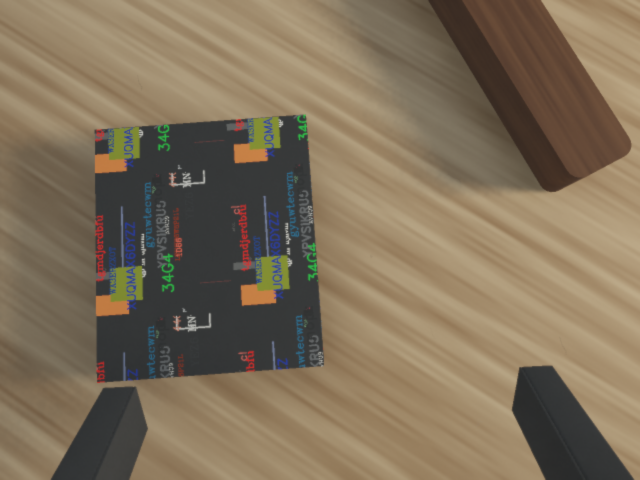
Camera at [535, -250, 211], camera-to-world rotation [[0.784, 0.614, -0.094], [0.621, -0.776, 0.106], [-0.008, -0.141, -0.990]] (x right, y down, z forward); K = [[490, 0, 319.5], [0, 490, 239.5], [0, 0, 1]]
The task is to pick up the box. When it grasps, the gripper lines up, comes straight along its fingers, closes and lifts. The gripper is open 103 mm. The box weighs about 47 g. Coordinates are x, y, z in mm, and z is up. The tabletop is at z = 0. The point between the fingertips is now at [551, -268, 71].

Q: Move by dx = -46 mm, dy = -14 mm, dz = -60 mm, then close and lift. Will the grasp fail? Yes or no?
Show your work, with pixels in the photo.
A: Open fingertips: [87, 332] and [342, 319]
Their height above the table: 11 mm
Way in: clear.
The fingers overlap it by 19 mm from their tips.
Width at the pads: 85 mm
Once gripped, the pads press on it head-on.
Weight: about 47 g
Center of mass: [211, 247]
The pads can hold that.
Answer: No

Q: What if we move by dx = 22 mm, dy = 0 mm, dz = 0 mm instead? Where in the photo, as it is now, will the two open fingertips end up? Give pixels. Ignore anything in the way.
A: [202, 459] and [580, 440]

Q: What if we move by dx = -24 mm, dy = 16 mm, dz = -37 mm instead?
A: [158, 307] and [445, 293]

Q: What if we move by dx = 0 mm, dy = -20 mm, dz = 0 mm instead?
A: [93, 467] and [472, 448]

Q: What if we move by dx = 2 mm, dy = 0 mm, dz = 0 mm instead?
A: [148, 413] and [522, 394]

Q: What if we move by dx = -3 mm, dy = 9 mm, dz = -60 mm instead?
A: [207, 354] and [464, 341]

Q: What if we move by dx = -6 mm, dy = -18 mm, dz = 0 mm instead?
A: [82, 447] and [458, 428]

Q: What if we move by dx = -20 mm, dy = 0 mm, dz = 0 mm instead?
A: [89, 361] and [455, 342]
